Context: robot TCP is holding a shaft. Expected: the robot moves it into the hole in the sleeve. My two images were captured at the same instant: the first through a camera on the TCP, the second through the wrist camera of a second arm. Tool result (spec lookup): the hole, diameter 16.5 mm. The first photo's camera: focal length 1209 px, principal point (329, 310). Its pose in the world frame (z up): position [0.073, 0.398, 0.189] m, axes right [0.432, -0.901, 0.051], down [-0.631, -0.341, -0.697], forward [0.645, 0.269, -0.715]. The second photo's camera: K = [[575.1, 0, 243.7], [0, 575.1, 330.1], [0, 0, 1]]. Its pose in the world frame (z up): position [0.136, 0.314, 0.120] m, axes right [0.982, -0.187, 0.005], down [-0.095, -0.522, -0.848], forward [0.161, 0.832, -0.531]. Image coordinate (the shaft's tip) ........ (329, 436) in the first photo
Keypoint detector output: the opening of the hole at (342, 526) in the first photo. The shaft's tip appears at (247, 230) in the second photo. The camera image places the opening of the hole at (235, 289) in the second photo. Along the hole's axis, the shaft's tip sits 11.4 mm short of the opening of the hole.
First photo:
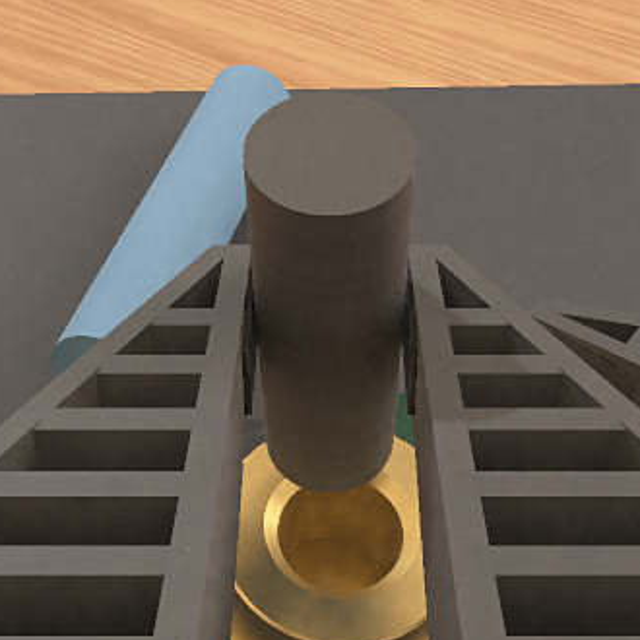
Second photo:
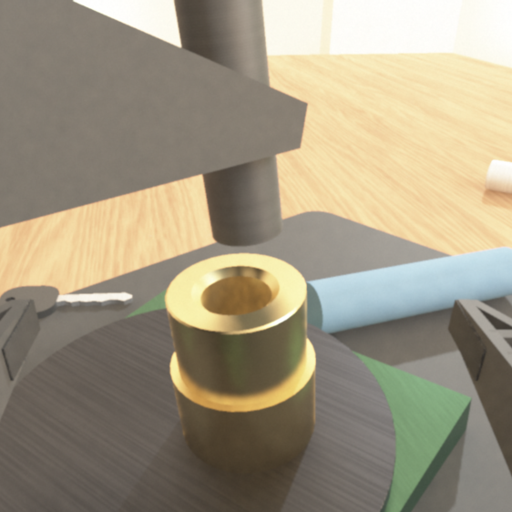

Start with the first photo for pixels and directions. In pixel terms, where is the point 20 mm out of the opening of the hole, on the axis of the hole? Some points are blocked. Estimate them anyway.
(358, 447)
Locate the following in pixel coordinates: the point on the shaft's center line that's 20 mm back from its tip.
(329, 342)
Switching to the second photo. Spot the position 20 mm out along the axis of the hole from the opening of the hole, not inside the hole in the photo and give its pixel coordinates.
(227, 208)
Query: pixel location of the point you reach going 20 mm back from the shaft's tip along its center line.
(235, 140)
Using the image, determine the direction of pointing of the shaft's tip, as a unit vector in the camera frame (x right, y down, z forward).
[0.12, 0.83, 0.55]
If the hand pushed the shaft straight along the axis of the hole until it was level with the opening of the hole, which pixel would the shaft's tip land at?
(250, 274)
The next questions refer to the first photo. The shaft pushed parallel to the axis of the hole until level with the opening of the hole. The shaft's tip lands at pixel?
(322, 481)
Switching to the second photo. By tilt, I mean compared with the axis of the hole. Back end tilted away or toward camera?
away
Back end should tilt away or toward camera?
toward
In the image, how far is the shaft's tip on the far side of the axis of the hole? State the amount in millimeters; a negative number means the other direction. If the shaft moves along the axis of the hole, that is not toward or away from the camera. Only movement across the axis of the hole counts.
5.8
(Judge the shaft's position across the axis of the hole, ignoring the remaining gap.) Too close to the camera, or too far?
Too far.
